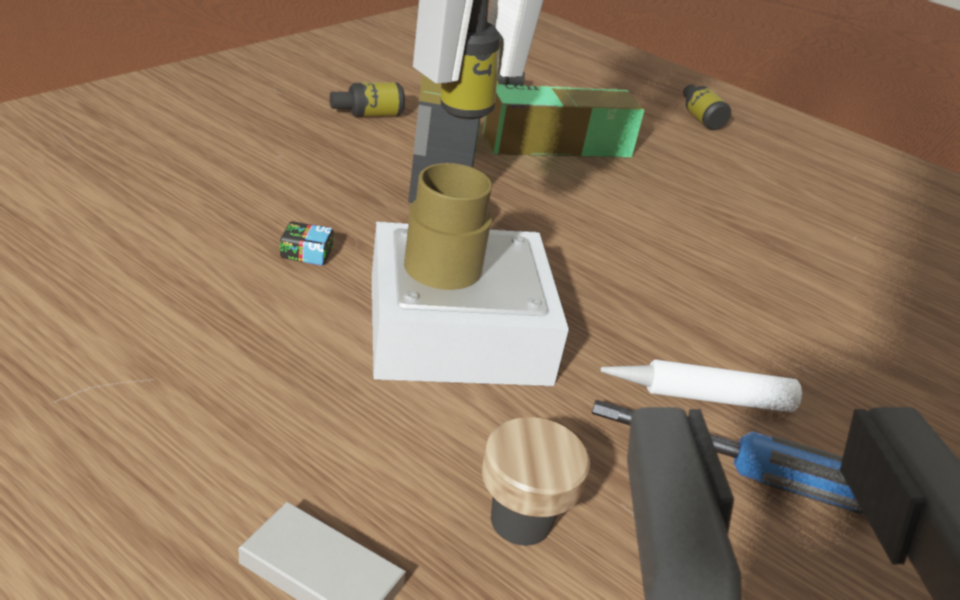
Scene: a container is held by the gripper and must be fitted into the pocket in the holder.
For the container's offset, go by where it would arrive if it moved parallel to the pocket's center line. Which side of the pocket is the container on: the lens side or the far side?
the far side
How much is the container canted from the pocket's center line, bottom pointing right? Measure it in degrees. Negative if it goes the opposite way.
4
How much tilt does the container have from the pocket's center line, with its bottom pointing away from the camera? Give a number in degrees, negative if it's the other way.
2
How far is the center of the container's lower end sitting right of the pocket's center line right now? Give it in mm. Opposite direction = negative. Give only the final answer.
0.5
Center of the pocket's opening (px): [455, 180]
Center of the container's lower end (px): [467, 109]
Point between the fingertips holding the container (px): [468, 70]
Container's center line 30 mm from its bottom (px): [472, 30]
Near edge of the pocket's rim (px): [453, 196]
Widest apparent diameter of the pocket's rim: 67 px
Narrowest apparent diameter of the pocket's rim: 32 px
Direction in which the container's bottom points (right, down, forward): [-0.06, 0.79, 0.61]
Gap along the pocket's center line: 26.4 mm
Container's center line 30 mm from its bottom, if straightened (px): [479, 30]
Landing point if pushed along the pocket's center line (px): [458, 172]
